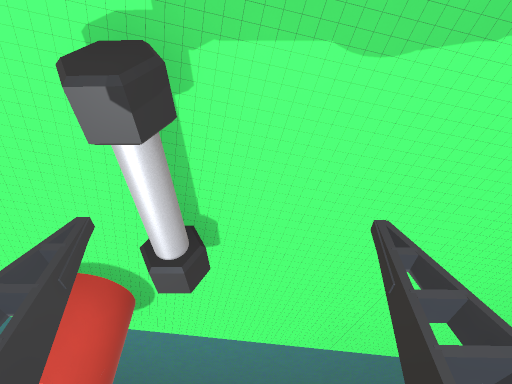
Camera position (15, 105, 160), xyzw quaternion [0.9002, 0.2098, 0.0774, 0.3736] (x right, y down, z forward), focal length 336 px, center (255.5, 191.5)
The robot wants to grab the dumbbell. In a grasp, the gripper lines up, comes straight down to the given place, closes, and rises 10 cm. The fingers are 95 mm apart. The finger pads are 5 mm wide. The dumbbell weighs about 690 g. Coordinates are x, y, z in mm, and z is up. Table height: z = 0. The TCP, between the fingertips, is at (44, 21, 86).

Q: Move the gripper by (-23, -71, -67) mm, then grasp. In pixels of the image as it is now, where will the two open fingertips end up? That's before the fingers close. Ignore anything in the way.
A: (78, 192) and (237, 194)

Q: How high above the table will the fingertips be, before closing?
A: 19 mm

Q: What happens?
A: It's held firmly, and lifts cleanly.

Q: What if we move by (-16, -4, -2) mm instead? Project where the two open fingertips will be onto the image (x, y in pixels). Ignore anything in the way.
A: (43, 209) and (324, 212)

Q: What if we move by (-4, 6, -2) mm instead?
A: (84, 202) and (372, 205)
